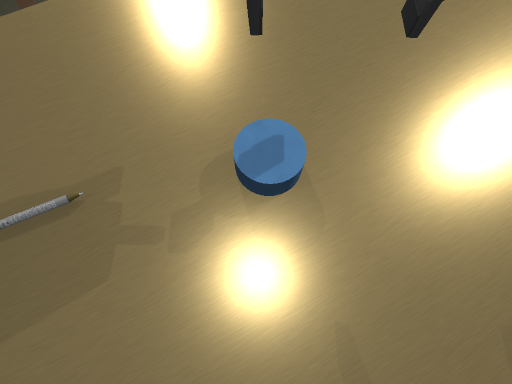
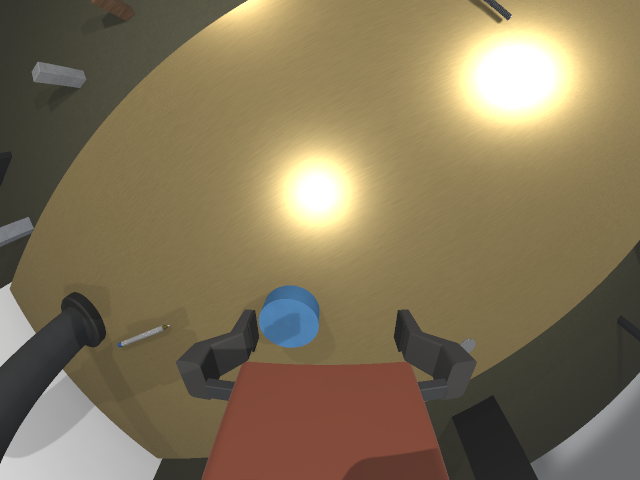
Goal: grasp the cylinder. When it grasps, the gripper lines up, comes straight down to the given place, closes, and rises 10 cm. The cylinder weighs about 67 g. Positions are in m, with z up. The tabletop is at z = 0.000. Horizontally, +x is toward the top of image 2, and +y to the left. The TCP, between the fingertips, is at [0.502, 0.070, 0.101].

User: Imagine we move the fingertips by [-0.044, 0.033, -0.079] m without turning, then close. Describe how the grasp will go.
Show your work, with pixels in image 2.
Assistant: Open fingertips: [247, 313] and [338, 315]
Their height above the table: 0.022 m
Way in: clear.
The fingers overlap it by 0.005 m from their tips.
Width at the pads: 0.058 m
Once gripped, the pads press on it head-on.
Weight: about 67 g
Center of mass: [290, 317], 0.008 m horizontally from the middle of where it's gripped
The pads can hold that.
Answer: It's held firmly, and lifts cleanly.

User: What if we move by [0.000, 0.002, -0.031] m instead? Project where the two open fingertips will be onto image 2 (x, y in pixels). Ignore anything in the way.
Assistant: [263, 300] and [383, 300]

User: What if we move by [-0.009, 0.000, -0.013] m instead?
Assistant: [262, 323] and [390, 323]

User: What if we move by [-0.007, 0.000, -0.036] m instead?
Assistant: [268, 305] and [384, 304]

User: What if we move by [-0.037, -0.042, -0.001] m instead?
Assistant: [322, 365] and [441, 358]

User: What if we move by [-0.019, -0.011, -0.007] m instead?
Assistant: [277, 341] and [404, 339]

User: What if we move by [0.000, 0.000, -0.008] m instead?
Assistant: [260, 317] and [392, 317]

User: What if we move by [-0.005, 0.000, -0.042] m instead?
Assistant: [269, 298] and [383, 298]
